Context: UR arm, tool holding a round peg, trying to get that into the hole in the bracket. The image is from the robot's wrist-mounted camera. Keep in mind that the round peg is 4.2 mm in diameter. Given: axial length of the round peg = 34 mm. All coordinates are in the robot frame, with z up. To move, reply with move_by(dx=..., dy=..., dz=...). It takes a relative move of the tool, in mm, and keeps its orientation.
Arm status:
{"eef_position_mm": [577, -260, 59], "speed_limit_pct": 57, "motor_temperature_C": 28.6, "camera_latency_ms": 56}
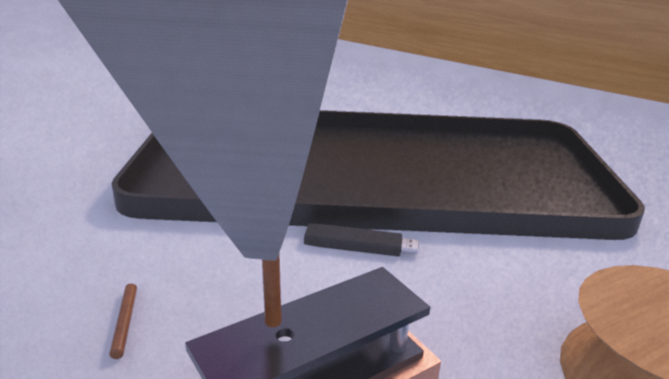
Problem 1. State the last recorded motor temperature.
28.6 C

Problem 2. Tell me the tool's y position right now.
-260

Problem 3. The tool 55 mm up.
move_by(dx=0, dy=0, dz=55)
